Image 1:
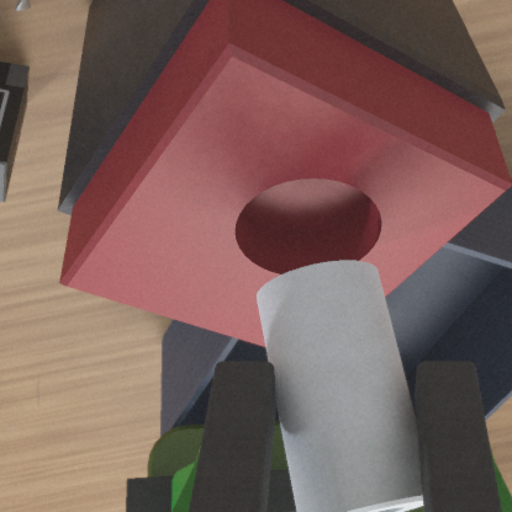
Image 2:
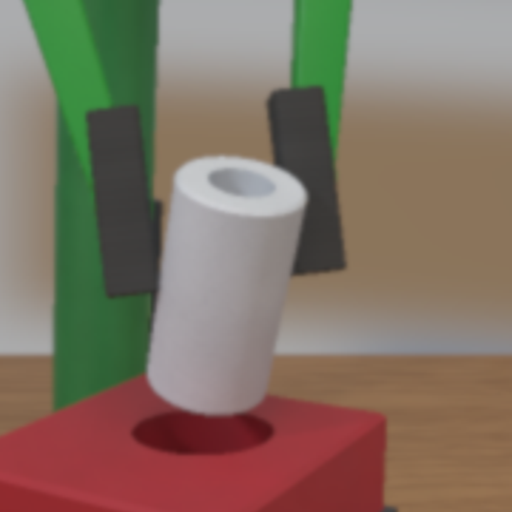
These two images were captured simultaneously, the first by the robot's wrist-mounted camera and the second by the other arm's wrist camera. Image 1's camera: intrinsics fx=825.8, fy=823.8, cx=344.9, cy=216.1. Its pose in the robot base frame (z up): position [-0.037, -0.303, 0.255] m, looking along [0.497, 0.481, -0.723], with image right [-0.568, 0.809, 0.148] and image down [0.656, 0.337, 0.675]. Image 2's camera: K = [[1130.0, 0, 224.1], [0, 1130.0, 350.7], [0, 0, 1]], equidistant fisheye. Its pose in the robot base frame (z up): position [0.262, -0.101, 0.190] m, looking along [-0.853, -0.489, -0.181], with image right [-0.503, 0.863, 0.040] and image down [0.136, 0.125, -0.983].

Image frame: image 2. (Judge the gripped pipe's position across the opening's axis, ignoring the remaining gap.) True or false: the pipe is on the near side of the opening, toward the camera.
True
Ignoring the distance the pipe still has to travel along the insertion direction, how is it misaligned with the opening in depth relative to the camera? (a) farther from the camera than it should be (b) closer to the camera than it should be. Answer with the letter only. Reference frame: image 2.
b
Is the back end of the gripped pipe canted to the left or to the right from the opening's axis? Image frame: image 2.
Right
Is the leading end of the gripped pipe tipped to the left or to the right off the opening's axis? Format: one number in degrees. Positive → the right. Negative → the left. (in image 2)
-9
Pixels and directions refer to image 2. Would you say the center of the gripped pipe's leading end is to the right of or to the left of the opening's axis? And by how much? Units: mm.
Right, 1.1 mm
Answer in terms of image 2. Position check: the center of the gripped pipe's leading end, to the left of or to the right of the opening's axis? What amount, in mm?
Right, 1.1 mm
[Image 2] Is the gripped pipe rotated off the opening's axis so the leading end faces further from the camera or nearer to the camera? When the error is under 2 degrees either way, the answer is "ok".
Further
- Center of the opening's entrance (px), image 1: (308, 230)
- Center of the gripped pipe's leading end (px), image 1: (317, 285)
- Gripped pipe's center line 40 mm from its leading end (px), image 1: (361, 483)
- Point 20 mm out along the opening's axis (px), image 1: (315, 306)
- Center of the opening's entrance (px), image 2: (202, 430)
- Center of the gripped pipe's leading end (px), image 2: (207, 378)
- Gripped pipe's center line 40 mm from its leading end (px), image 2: (236, 209)
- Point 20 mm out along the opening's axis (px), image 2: (201, 342)
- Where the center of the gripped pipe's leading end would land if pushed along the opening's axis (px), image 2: (208, 435)
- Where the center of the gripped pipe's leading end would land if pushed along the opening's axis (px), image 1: (313, 239)
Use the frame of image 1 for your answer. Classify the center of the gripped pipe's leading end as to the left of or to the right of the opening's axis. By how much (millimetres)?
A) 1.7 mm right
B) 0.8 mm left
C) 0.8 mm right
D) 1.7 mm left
C
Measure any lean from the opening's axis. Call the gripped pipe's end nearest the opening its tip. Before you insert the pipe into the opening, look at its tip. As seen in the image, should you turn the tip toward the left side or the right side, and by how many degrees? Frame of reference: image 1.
The right side, 7 degrees
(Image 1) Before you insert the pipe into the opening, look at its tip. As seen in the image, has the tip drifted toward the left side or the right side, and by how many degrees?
The left side, 7 degrees
